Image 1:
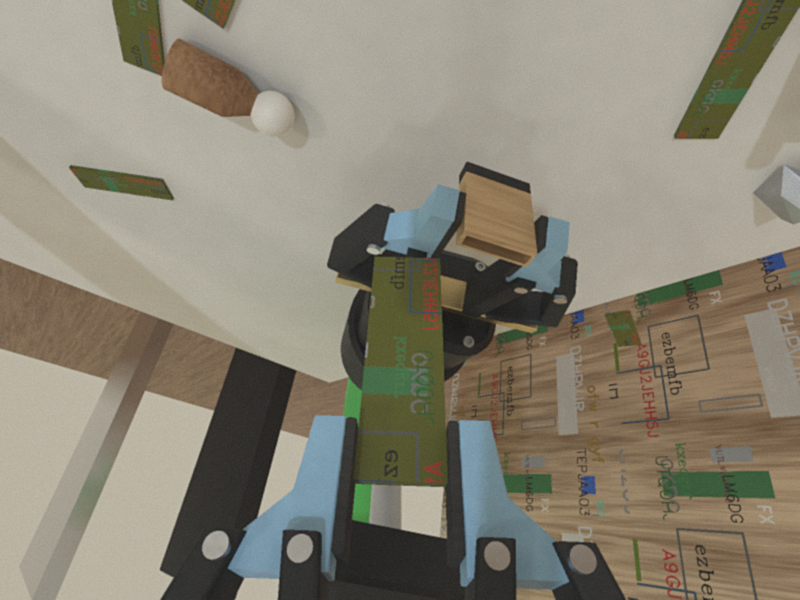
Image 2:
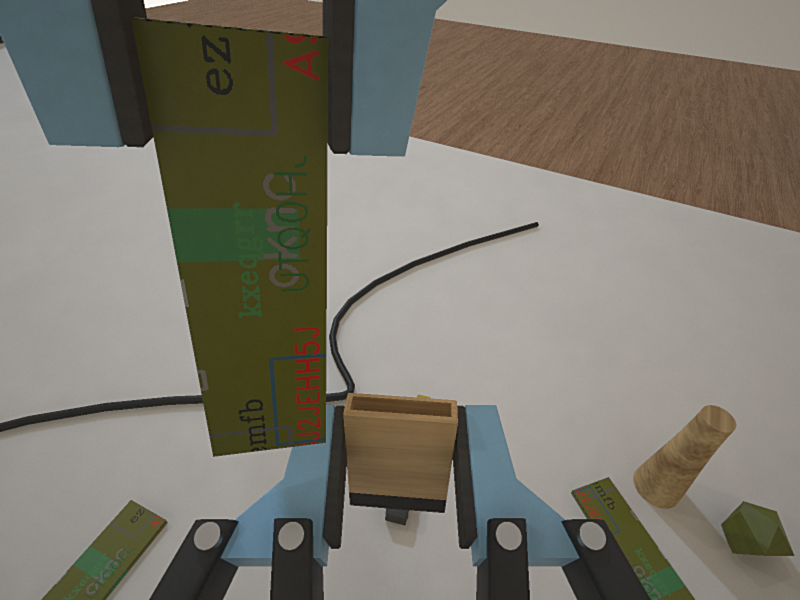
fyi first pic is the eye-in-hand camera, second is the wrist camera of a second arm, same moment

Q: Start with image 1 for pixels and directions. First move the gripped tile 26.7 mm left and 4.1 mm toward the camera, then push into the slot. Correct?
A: Not yet. That move goes the wrong way. Tilt the gripped tile's tail end 5° left, pivoting on its tip. Turn it 18° clockwise, as seen from its tail end. Move the gripped tile 26.7 mm right and 4.1 mm toward the camera. Then push it straight in.
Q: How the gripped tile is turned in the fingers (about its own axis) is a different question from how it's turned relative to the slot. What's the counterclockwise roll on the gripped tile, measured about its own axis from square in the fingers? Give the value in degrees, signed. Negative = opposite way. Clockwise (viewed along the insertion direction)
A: 0
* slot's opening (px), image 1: x=496, y=250
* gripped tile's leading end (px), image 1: x=407, y=260
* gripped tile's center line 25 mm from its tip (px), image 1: x=405, y=325
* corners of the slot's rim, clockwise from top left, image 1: x=466, y=235, x=531, y=256, x=525, y=264, x=461, y=244
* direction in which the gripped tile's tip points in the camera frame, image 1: [0.03, -0.77, 0.64]
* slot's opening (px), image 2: x=401, y=406
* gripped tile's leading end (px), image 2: x=271, y=444
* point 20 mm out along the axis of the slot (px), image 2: x=403, y=331
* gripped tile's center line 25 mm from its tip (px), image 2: x=262, y=336
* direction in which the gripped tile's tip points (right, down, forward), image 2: [-0.09, 0.85, 0.51]
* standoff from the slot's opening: 1.8 mm
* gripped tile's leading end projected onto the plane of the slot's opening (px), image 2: x=272, y=451
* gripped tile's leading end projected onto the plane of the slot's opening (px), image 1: x=407, y=255
